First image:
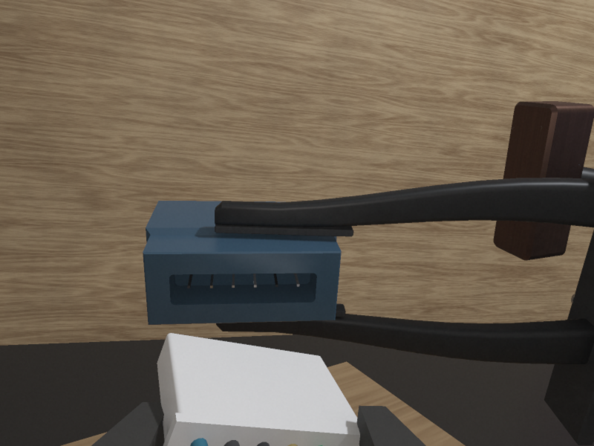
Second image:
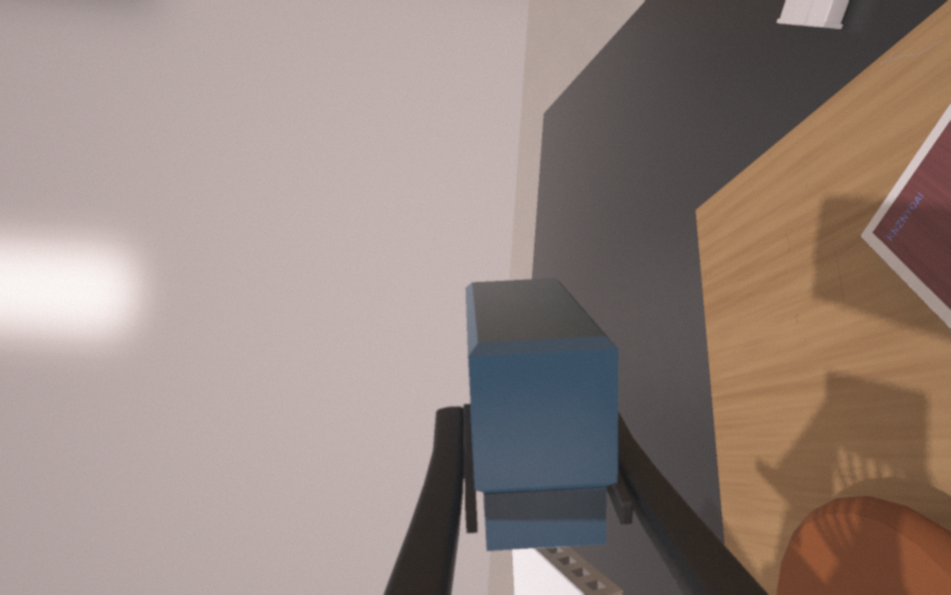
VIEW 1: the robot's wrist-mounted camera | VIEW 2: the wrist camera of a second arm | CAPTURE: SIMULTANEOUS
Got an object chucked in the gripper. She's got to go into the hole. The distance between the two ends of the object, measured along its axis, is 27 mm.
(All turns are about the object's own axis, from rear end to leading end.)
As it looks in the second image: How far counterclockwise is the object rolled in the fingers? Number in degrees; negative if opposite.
19.4
